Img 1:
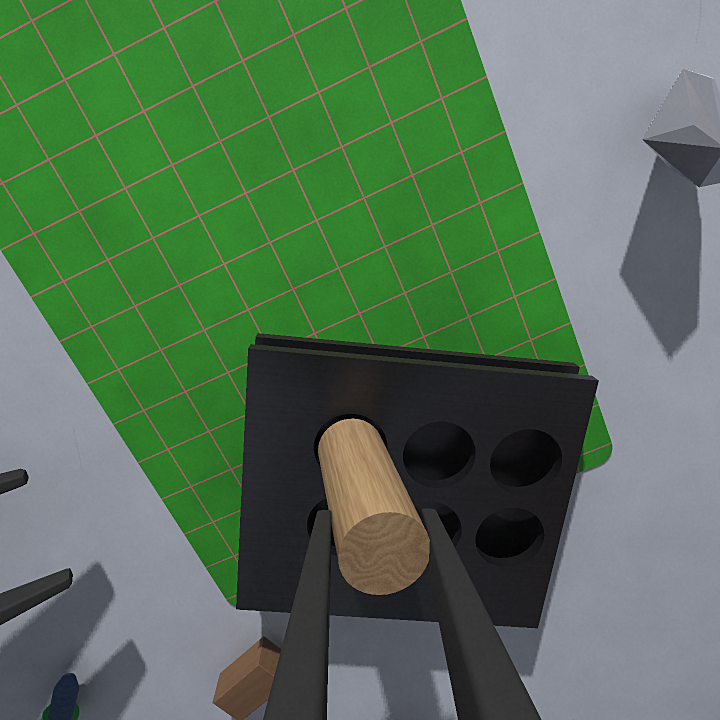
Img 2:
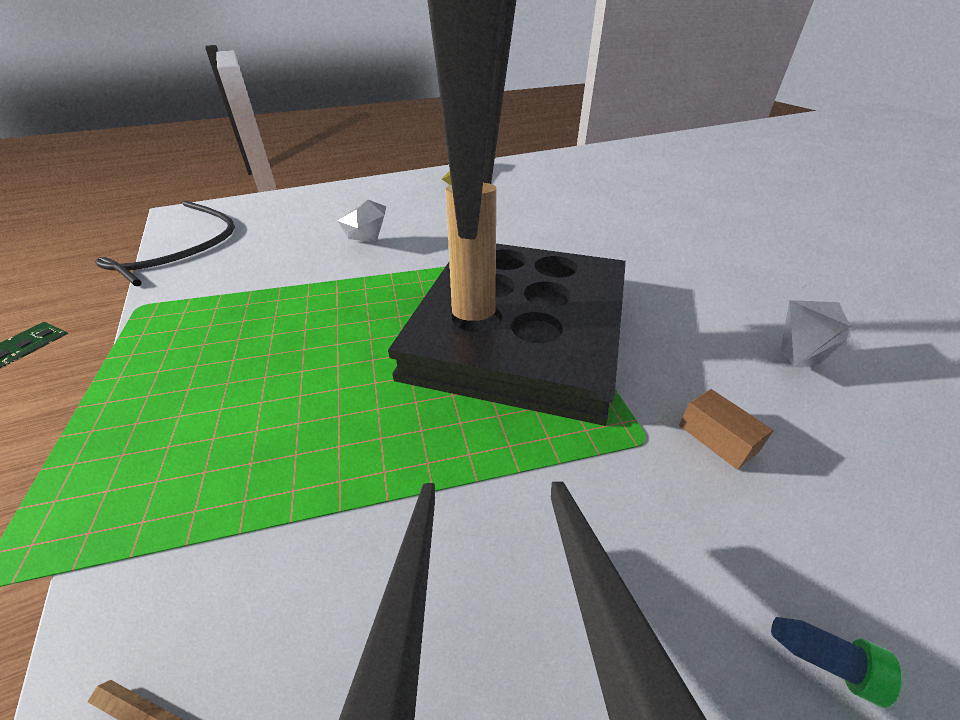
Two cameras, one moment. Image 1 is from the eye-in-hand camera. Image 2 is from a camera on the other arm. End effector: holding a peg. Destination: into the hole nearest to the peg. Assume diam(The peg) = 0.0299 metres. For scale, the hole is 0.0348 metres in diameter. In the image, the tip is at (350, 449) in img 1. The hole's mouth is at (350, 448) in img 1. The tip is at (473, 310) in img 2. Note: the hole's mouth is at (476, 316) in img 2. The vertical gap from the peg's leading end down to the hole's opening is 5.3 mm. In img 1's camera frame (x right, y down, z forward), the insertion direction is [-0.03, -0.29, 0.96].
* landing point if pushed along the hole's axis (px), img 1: (350, 444)

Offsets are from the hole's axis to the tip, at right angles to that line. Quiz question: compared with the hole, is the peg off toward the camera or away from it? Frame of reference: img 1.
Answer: Toward it

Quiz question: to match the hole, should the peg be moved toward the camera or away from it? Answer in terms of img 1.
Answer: Away from it
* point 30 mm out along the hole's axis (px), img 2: (476, 279)
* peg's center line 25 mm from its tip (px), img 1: (358, 474)
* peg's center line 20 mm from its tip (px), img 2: (473, 283)
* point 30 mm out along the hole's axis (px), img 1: (351, 480)
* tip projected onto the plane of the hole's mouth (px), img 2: (473, 316)

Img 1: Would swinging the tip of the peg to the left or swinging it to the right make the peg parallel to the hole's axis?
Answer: right

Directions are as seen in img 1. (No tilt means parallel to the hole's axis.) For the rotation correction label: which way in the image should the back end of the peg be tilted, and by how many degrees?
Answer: Left, 7°

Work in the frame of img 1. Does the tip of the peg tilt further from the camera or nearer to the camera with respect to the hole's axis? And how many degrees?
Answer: 2° further

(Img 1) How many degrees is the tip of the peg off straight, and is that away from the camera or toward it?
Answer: 2°, away from the camera
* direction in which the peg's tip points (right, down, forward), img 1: [-0.15, -0.26, 0.95]
